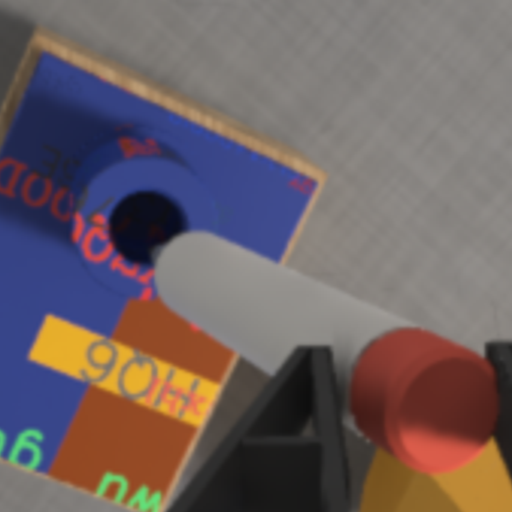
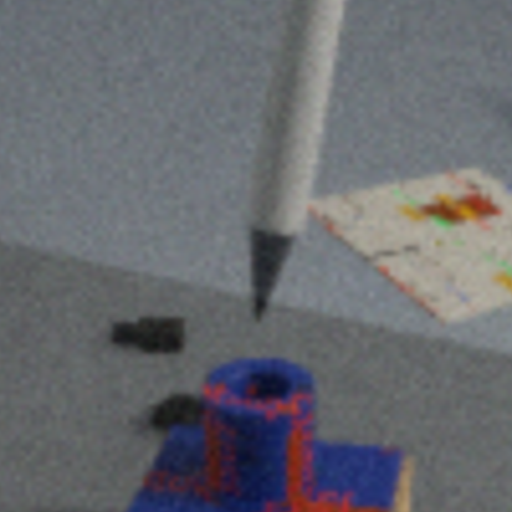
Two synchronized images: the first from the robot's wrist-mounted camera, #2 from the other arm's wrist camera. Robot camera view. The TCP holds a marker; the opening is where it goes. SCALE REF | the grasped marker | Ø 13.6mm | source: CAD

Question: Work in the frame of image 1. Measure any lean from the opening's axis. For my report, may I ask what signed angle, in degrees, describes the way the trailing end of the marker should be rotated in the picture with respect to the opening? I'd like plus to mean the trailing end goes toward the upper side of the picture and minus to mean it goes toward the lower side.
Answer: -3°
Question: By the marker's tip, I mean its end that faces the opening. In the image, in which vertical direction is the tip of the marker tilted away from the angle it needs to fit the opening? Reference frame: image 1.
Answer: Down
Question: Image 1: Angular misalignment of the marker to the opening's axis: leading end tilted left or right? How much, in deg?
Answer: Left, 12 degrees
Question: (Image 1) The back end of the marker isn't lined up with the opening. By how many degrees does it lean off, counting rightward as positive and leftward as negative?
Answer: +12°
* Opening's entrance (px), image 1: [146, 229]
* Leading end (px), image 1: [153, 251]
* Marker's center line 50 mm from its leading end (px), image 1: [255, 306]
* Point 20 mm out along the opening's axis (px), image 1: [154, 253]
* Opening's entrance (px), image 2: [258, 385]
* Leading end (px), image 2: [257, 319]
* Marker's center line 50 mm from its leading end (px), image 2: [293, 109]
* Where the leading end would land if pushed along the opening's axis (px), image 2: [258, 385]
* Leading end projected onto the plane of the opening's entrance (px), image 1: [146, 230]
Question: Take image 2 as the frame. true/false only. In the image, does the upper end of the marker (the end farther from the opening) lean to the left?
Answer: false
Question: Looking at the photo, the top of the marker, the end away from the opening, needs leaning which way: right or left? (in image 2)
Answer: left
